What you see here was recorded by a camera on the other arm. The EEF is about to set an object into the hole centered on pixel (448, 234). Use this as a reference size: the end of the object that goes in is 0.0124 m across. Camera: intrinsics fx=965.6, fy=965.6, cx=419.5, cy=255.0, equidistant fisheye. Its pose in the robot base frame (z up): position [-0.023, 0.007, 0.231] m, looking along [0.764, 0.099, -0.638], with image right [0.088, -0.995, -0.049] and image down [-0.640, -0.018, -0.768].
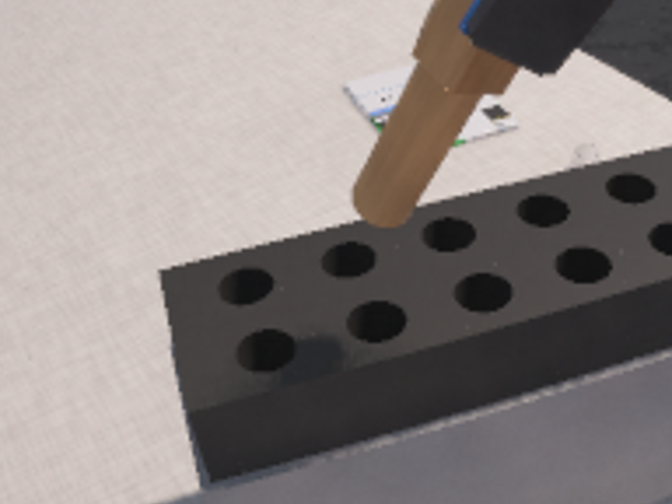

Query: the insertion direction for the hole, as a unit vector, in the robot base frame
[0.00, 0.00, -1.00]
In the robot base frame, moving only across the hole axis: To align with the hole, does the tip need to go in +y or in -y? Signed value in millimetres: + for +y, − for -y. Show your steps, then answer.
Move right ≈ 14.4 mm, along [0.13, -0.99, 0.00]
Move away from the camera ≈ 29.2 mm, along [0.99, 0.13, 0.00]
y: 14.4 × -0.99 + 29.2 × 0.13 = -10.5 mm
Final answer: -10.5
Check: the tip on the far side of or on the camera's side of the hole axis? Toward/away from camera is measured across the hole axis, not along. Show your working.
Tip at (379, 204), hole at (448, 234)
Gap along the axis ≈ 31.8 mm
Pushed straight in, it lands at (390, 322)
Its miss has a component of 83.9 px towards the camera
Scale that way ≈ 2.87 px/mm
Offset = 83.9 / 2.87 = 29.2 mm
Final answer: camera's side
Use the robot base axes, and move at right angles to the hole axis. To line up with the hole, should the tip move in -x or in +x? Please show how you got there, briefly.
Move right ≈ 14.4 mm, along [0.13, -0.99, 0.00]
Move away from the camera ≈ 29.2 mm, along [0.99, 0.13, 0.00]
x: 14.4 × 0.13 + 29.2 × 0.99 = 30.8 mm
Final answer: +x
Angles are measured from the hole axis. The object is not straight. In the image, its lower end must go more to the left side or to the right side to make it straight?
right
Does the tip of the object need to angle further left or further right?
Further right
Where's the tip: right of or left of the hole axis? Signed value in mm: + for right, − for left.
-14.4
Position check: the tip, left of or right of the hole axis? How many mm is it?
left, 14.4 mm
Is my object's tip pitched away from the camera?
Yes.
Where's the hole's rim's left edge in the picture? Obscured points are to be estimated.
(420, 236)
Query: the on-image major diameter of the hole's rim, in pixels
55 px
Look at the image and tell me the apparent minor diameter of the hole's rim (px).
34 px
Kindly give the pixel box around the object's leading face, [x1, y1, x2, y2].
[355, 183, 403, 226]
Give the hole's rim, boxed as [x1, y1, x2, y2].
[420, 217, 476, 252]
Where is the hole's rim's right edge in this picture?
(476, 232)
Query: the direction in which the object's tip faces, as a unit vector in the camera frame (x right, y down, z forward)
[-0.34, 0.52, 0.78]
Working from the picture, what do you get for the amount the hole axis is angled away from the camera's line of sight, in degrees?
52°
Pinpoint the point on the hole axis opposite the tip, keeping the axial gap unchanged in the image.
(444, 121)
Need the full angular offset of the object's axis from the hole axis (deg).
28°
